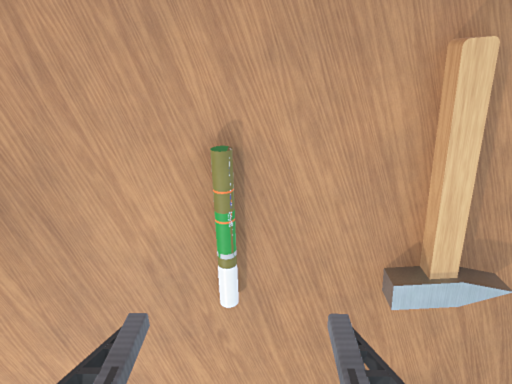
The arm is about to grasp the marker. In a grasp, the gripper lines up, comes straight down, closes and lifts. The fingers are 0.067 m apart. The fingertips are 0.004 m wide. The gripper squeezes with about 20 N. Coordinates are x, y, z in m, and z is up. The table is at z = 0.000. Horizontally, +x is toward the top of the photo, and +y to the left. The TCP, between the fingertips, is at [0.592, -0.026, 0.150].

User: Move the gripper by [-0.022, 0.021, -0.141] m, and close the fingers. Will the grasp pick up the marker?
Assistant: Yes

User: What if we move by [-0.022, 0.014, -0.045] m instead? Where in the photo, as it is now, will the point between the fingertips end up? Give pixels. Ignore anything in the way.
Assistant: [217, 287]

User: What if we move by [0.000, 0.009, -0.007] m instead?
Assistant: [215, 305]

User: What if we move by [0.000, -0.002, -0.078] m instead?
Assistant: [251, 221]

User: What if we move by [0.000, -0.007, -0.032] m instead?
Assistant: [257, 268]

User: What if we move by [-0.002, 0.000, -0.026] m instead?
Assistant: [241, 279]

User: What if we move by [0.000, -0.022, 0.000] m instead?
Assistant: [295, 320]

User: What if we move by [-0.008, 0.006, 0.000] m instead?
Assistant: [223, 335]

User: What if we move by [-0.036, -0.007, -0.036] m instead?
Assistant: [257, 323]
